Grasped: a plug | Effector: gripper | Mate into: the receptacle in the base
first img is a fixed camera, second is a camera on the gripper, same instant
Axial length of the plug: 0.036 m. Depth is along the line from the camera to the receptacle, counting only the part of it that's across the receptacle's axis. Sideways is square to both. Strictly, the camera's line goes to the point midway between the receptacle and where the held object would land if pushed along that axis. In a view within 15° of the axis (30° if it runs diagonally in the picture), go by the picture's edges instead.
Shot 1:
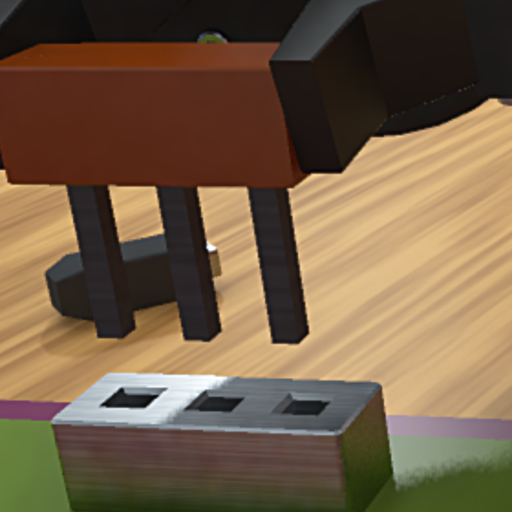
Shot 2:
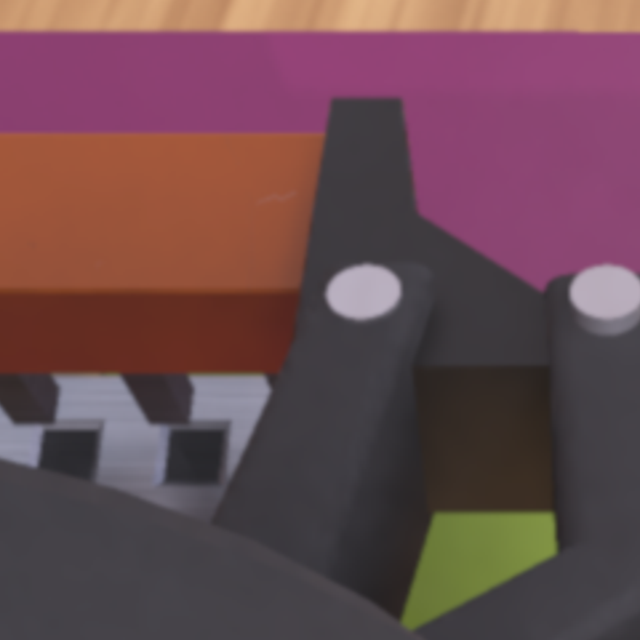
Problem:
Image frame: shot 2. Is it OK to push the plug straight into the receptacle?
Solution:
Yes. It's lined up and straight, so slide it straight in.

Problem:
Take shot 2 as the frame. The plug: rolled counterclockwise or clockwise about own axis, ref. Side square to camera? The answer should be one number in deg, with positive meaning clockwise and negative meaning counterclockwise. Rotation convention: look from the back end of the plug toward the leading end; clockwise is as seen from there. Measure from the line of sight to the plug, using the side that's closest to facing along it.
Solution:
32
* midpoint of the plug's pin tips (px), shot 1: x=203, y=335
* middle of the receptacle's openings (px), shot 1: x=217, y=400
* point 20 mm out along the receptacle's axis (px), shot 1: x=191, y=255
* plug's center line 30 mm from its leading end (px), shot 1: x=161, y=105
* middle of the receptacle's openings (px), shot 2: x=192, y=452
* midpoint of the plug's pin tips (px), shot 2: x=172, y=406
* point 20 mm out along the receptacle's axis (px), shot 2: x=143, y=365
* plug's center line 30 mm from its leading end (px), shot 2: x=84, y=249
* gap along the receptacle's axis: 9.4 mm
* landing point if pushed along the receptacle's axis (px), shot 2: x=193, y=445
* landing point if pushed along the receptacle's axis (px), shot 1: x=215, y=402
